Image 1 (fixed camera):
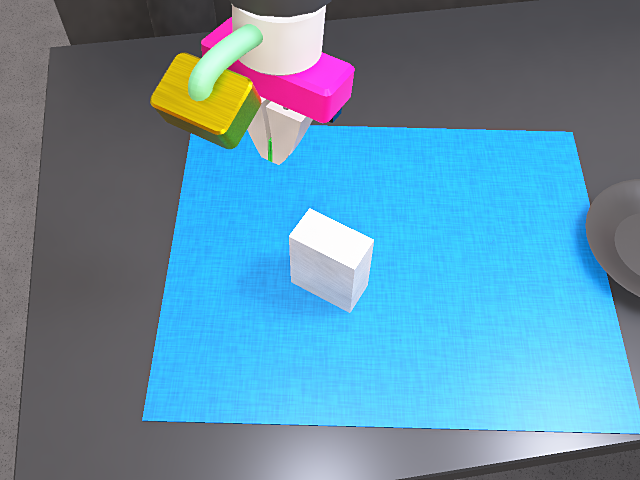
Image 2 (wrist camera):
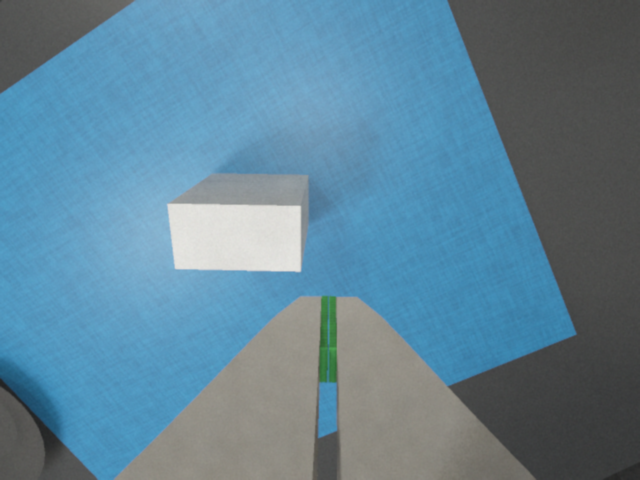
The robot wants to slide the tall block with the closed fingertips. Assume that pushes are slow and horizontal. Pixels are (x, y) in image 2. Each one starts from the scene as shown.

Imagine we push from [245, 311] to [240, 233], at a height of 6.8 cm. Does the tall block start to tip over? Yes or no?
Yes

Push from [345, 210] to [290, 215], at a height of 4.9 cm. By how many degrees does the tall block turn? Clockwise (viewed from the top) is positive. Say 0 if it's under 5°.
0

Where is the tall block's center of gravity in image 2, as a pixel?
[250, 215]

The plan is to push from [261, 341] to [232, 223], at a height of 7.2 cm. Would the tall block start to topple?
Yes.
